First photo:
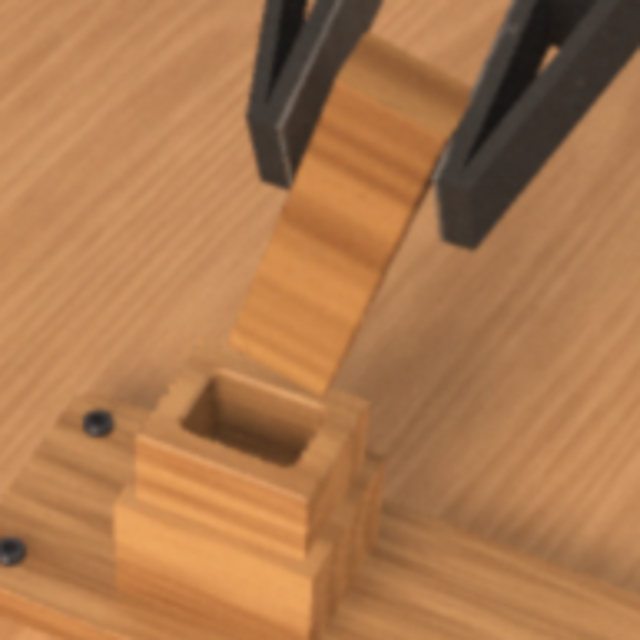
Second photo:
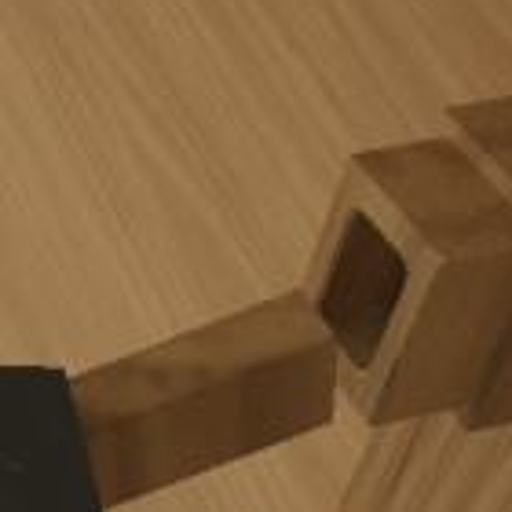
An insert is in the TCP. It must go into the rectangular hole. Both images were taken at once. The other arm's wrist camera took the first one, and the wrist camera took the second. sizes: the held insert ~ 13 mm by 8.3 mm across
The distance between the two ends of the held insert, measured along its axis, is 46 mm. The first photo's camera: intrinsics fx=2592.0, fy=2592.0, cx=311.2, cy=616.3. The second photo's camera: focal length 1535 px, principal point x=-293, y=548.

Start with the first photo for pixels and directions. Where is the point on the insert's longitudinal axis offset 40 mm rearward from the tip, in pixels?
x=389, y=123
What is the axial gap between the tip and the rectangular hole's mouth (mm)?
7 mm
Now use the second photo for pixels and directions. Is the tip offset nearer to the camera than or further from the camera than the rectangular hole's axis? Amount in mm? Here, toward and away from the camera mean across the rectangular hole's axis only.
Nearer, 3 mm
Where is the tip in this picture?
x=314, y=356
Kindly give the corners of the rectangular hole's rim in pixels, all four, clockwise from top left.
x=354, y=206, x=407, y=269, x=360, y=378, x=312, y=316
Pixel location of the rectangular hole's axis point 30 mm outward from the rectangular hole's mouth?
x=88, y=348
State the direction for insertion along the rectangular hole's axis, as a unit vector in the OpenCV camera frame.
[0.97, -0.21, 0.15]
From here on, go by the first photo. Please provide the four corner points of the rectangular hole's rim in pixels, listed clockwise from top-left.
x=215, y=368, x=327, y=409, x=292, y=467, x=177, y=425
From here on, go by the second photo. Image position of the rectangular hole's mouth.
x=357, y=294
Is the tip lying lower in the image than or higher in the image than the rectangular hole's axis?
Lower
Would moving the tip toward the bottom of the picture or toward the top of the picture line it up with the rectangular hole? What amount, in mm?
Up, 5 mm
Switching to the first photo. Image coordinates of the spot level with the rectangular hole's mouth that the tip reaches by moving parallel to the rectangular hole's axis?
x=286, y=390
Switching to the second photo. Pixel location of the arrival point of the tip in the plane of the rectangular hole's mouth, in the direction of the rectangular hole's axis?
x=380, y=342
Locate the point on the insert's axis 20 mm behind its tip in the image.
x=129, y=428
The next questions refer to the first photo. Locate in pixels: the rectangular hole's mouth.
x=253, y=417
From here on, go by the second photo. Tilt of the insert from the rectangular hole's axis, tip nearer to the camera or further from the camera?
Nearer
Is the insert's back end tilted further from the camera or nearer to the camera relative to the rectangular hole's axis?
Further
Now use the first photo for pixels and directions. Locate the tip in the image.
x=288, y=347
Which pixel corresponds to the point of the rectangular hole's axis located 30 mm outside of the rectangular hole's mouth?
x=259, y=233
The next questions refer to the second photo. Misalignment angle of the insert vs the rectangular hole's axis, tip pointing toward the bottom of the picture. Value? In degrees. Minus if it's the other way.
-10
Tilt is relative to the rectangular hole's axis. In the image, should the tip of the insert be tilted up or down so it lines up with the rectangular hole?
down
